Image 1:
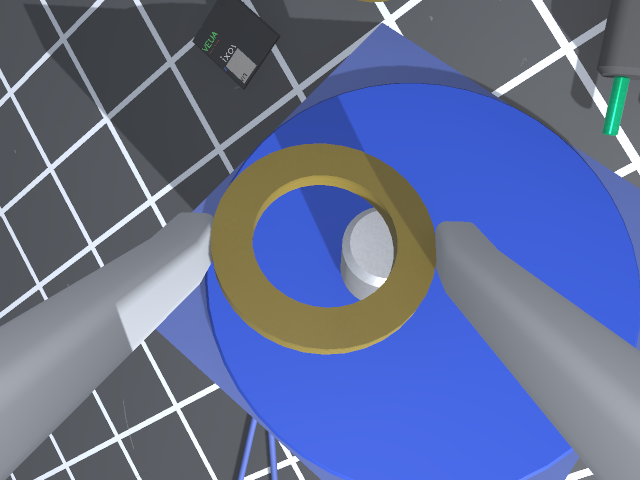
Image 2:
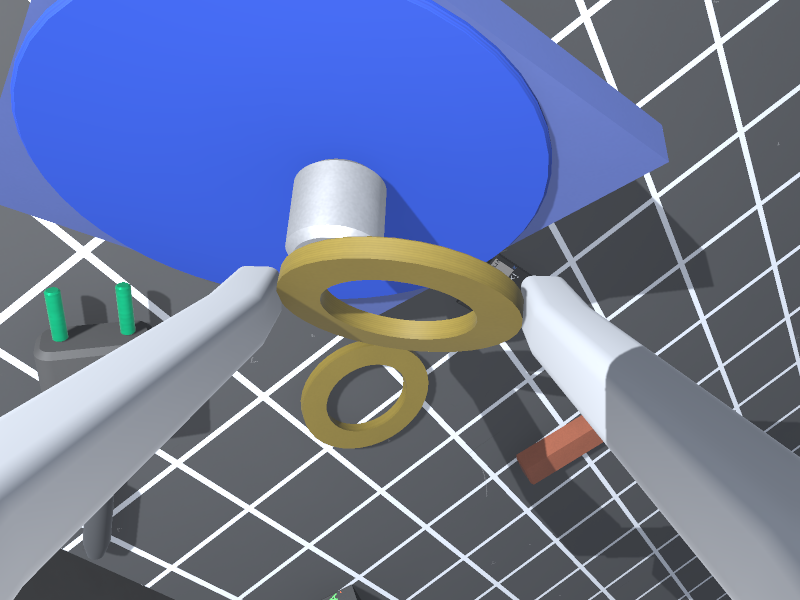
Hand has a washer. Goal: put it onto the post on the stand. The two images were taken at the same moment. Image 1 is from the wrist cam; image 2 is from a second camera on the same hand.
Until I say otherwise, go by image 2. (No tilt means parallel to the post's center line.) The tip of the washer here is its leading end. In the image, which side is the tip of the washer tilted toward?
Right
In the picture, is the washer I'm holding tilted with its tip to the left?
No
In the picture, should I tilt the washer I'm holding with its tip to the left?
Yes
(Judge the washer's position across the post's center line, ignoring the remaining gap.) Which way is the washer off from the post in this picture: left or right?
right
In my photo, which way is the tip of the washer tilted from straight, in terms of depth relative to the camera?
Toward the camera
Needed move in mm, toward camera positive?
-6.7 mm
